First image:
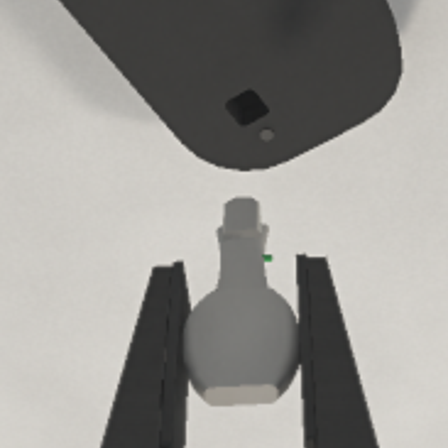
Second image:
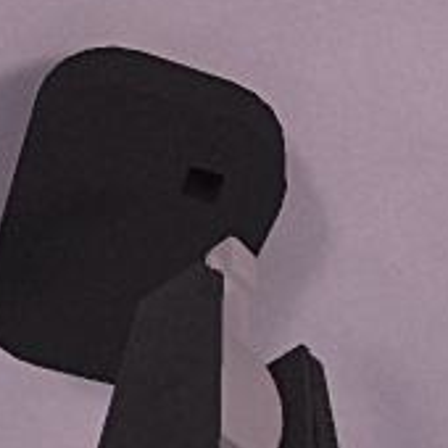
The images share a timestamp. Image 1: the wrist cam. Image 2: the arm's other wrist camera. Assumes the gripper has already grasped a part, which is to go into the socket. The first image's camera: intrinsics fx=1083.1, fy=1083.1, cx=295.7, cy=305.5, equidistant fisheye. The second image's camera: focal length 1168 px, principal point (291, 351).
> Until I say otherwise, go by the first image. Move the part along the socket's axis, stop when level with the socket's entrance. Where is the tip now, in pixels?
(244, 134)
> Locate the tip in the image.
(243, 205)
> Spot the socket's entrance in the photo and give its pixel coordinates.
(246, 108)
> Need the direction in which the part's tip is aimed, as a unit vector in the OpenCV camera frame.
[-0.03, -0.70, 0.72]
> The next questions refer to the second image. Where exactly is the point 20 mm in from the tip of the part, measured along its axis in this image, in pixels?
(229, 358)
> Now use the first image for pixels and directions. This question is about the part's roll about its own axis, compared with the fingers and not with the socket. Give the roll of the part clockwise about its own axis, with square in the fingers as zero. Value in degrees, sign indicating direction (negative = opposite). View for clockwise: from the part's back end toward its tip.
0
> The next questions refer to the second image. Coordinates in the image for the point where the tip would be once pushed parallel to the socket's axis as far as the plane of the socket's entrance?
(231, 170)
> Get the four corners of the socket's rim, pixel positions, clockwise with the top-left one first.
(190, 165), (226, 176), (214, 204), (178, 194)
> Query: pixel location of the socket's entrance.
(202, 185)
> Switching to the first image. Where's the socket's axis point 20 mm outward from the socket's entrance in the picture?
(245, 192)
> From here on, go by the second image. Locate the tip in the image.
(231, 247)
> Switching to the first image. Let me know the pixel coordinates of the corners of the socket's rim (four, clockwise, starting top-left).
(221, 103), (252, 87), (271, 112), (241, 128)
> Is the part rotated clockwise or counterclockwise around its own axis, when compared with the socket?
clockwise
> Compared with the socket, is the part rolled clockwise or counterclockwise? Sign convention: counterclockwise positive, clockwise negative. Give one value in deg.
-29
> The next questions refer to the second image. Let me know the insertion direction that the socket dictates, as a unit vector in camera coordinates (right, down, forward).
[-0.03, -0.70, 0.71]
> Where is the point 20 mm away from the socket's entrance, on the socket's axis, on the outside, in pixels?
(198, 280)
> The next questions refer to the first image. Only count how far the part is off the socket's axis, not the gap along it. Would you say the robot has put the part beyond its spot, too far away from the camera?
Yes
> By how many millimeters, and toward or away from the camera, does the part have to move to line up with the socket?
4.8 mm toward the camera.
